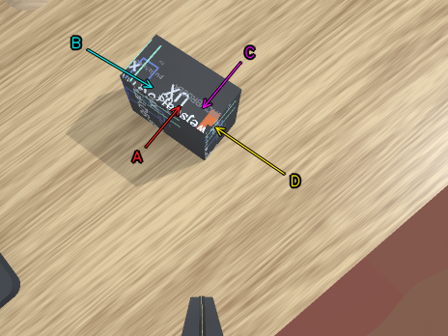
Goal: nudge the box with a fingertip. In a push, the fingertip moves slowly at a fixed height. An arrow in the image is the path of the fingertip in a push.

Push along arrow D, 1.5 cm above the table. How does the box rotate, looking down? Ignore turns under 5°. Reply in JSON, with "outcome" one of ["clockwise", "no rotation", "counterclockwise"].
{"outcome": "no rotation"}
